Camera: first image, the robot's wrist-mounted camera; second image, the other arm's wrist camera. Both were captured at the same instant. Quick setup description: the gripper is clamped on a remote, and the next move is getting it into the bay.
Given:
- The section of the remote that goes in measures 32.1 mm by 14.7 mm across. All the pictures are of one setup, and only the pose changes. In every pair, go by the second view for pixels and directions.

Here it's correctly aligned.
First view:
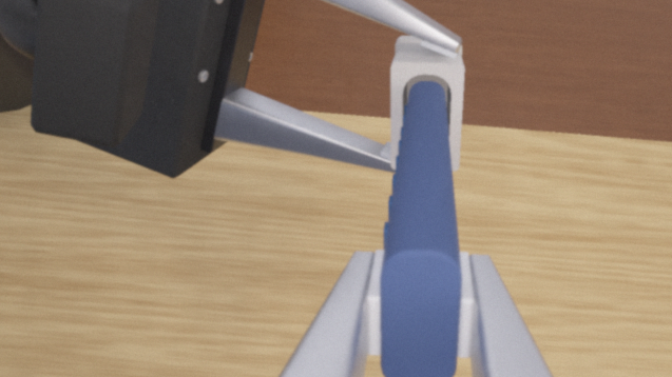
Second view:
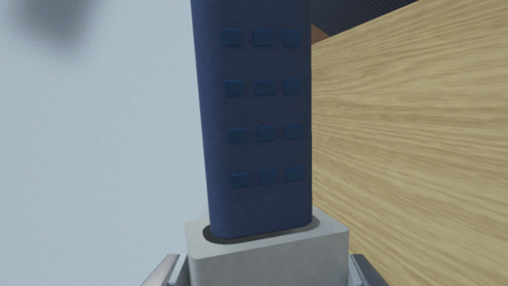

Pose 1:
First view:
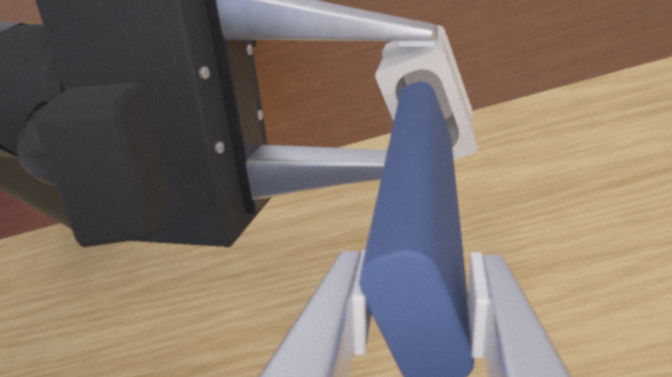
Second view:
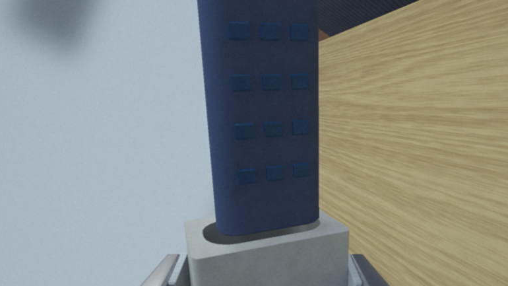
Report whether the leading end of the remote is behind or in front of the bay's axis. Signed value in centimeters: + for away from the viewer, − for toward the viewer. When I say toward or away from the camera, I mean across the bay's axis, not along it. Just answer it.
-0.08

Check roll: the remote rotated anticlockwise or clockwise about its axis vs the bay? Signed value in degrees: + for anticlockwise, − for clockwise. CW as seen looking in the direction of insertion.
0

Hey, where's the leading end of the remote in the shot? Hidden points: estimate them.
(268, 221)

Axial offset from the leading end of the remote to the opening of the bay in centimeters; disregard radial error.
0.14 cm

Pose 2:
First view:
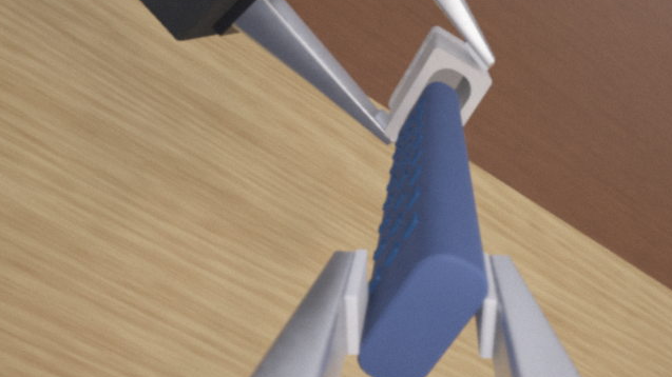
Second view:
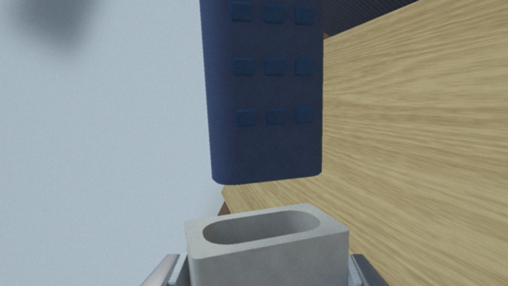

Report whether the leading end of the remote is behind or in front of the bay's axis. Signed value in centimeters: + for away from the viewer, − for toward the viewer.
-0.35

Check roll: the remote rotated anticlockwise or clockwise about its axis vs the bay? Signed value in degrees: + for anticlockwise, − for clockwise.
1

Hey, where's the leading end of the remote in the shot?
(268, 175)

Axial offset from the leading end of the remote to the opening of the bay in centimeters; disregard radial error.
1.67 cm

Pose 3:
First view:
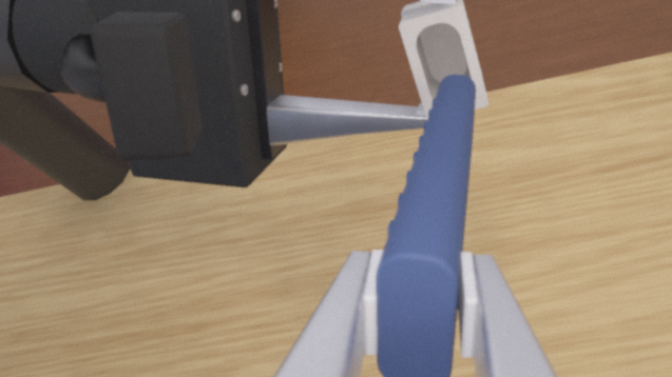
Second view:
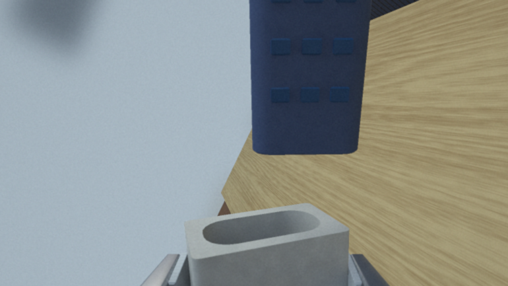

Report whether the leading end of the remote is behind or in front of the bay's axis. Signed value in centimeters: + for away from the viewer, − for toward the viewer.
0.55

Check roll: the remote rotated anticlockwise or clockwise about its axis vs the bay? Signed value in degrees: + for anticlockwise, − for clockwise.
-18

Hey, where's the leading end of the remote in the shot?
(304, 149)

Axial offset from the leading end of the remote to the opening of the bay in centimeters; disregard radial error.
2.29 cm

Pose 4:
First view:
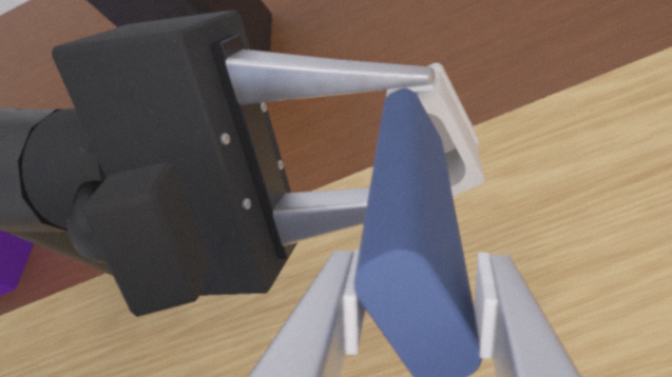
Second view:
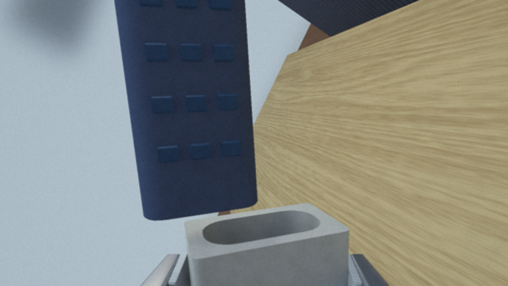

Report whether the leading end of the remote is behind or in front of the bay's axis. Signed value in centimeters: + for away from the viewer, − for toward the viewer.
-0.38

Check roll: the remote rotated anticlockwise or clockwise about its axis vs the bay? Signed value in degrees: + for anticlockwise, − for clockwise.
1

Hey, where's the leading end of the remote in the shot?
(202, 207)

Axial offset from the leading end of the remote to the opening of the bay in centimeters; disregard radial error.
0.85 cm
